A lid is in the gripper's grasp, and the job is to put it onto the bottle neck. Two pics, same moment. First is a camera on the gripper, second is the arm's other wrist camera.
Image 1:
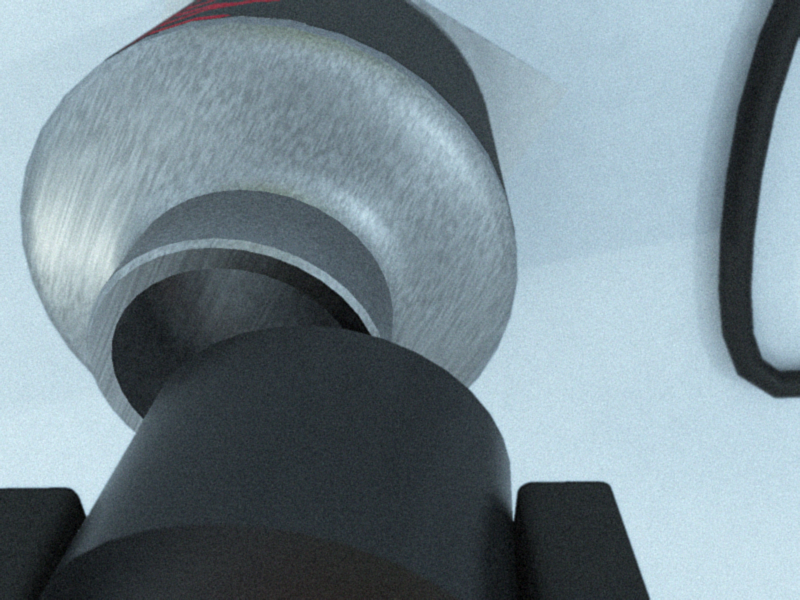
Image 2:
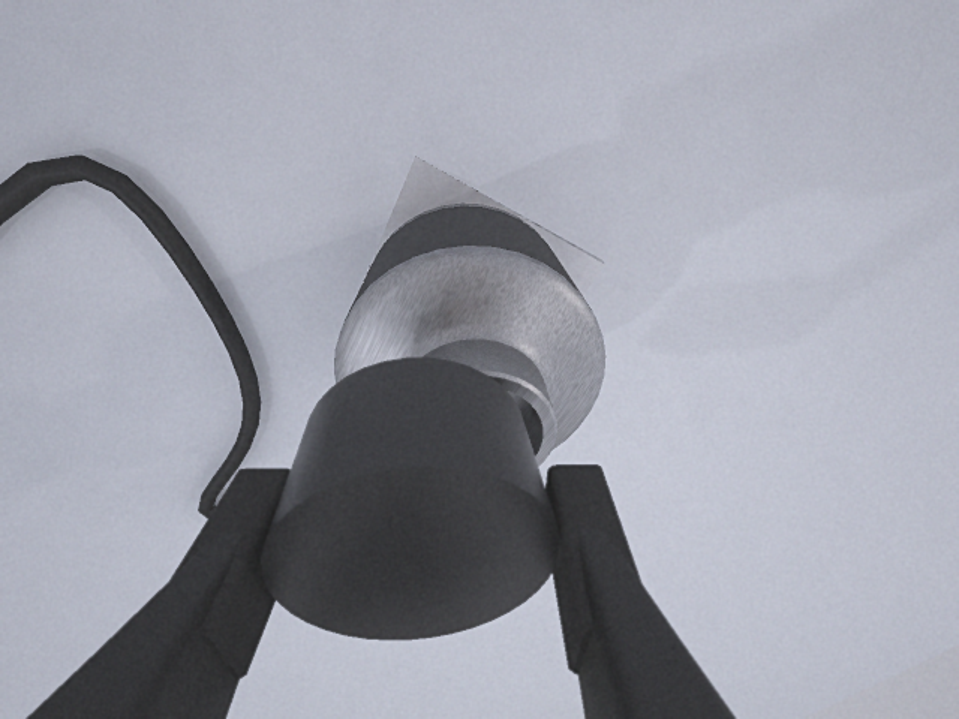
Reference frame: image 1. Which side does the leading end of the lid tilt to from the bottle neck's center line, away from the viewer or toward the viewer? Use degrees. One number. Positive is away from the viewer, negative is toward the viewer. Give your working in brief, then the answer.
If it were straight, the lid would be seen about 47° from end-on
It's seen about 48° from end-on
Its back end leans 48 - 47 = 1° away from the viewer, so its leading end points toward the viewer
Answer: -1
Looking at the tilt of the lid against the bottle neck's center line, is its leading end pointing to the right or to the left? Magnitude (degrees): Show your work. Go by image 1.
Leading end at (327, 472)
10 mm back along its center line: (307, 557)
If it were straight, that would be at (314, 557)
The difference has a component of 6.7 px to the left
At about 11.38 px/mm, that's 6.7 / 11.38 = 0.6 mm
Its back end leans asin(0.6 / 10) = 3° that way, so its leading end points to the right
Answer: Right, 3°
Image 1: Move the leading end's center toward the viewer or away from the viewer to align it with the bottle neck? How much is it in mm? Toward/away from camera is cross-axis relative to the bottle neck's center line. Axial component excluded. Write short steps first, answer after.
Image 1: leading end at (327, 472), bottle neck at (237, 375)
Image 2: leading end at (419, 447), bottle neck at (476, 440)
Let g be the gap along the axis, d the offset away from image 1's camera, and s the offset to the right in image 1
s ≈ 11.3 mm
In image 1 it looks 6.3 mm out along the axis: 0.66 g + 0.74 d - 0.08 s = 6.3
In image 2 it looks 0.5 mm out along the axis: 0.69 g - 0.68 d - 0.23 s = 0.5
Solving: g = 7.5 mm, d = 3.0 mm
Answer: Toward, 3.0 mm
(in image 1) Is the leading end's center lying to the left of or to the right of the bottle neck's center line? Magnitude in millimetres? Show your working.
Leading end at (327, 472), bottle neck at (237, 375)
Gap along the axis ≈ 7.4 mm
Pushed straight on, it lands at (336, 420)
Its miss has a component of 106.9 px to the right
Scale that way ≈ 9.47 px/mm
Offset = 106.9 / 9.47 = 11.3 mm
Answer: Right, 11.3 mm
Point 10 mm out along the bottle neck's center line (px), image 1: (212, 444)
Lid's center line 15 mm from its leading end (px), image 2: (418, 525)
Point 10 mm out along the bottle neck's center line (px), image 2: (479, 481)
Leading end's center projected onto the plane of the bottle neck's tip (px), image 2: (421, 418)
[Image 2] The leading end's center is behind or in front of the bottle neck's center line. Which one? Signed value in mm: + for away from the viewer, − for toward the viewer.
-5.6
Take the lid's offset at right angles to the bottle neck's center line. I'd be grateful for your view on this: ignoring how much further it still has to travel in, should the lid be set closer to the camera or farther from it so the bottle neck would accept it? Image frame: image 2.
farther
